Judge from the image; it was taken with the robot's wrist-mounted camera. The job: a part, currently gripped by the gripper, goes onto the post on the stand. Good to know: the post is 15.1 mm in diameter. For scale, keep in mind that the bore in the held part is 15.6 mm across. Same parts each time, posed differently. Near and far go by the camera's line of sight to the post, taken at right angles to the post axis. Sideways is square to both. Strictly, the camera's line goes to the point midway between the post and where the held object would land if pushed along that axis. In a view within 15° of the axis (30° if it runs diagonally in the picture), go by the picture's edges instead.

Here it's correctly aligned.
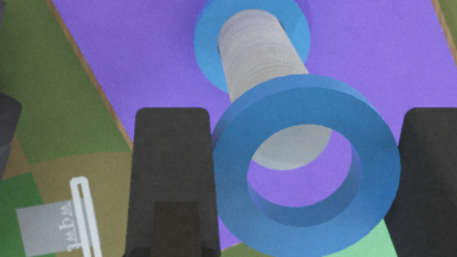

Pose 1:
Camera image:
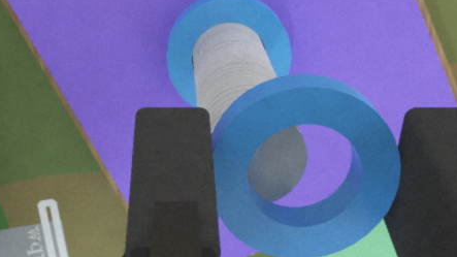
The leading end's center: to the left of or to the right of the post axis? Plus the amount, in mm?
5.8 mm right
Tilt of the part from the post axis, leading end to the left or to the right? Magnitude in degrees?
0°
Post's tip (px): [255, 159]
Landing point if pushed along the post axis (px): [297, 158]

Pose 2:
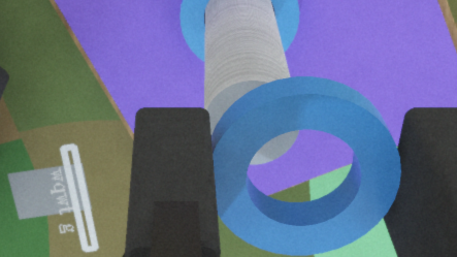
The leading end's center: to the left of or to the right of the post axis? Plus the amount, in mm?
5.9 mm right
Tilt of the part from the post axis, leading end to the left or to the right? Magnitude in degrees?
0°
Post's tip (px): [252, 124]
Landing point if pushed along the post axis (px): [290, 124]

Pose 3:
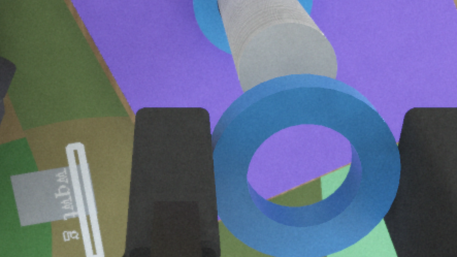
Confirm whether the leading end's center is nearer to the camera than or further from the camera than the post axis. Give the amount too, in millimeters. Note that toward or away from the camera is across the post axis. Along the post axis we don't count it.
9.3 mm further
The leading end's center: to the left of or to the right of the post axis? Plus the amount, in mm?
3.9 mm left
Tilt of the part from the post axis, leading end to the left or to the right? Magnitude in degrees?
0°
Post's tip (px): [287, 70]
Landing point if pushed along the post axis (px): [286, 131]

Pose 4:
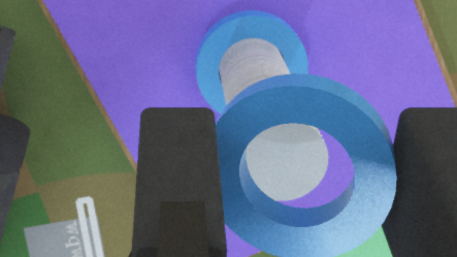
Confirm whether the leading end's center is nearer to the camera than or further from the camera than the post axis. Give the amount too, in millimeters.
7.3 mm nearer
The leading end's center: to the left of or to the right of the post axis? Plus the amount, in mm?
2.5 mm right
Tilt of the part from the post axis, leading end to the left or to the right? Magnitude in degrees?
14° right
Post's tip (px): [283, 161]
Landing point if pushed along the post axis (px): [283, 119]

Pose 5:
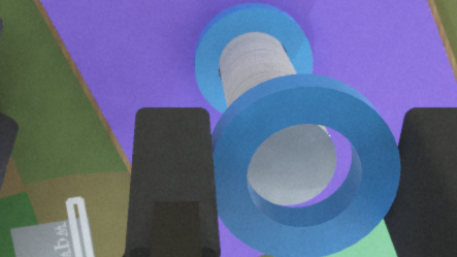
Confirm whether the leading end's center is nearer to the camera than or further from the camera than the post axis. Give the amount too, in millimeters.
3.7 mm nearer
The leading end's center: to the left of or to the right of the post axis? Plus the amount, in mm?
1.5 mm right
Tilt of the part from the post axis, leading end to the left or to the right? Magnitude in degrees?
0°
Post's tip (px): [288, 162]
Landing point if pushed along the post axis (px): [289, 138]
